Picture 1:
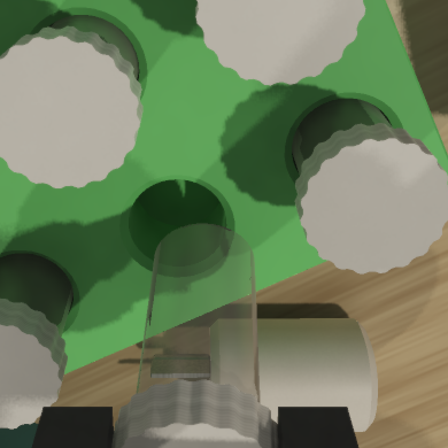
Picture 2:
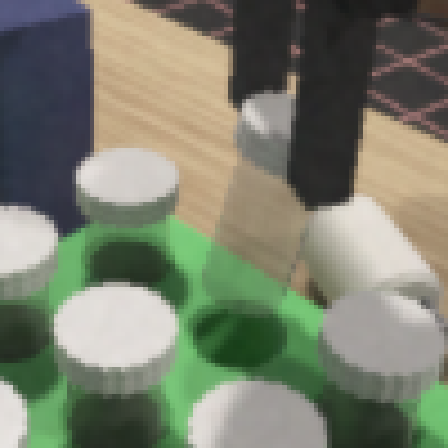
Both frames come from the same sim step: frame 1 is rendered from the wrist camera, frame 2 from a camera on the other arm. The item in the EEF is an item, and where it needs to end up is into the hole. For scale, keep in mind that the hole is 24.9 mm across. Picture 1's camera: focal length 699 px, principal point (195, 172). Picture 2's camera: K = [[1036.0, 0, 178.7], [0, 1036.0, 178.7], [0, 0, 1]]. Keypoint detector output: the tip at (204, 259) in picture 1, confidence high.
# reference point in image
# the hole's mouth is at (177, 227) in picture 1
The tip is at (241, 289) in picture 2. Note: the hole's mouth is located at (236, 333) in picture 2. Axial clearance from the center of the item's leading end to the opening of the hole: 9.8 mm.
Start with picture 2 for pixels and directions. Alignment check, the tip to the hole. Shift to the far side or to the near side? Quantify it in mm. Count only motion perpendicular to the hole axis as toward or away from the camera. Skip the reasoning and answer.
7 mm to the near side
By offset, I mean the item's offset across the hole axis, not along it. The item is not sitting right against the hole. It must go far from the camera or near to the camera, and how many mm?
Near to the camera, by 7 mm.
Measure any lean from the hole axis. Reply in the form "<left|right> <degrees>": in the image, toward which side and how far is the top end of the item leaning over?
right 11
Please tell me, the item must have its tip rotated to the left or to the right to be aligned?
To the right.
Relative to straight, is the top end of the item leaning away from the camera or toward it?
It leans 2 degrees away from the camera.
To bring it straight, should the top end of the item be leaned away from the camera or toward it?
Lean it 2 degrees toward the camera.
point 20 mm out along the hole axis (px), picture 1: (175, 269)
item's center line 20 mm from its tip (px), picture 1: (201, 322)
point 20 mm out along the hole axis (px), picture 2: (240, 278)
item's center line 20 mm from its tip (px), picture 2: (260, 233)
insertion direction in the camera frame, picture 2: [-0.03, 0.83, 0.56]
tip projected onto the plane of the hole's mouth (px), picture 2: (239, 315)
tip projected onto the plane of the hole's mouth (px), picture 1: (203, 239)
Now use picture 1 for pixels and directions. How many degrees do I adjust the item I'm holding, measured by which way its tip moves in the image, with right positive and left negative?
-2°
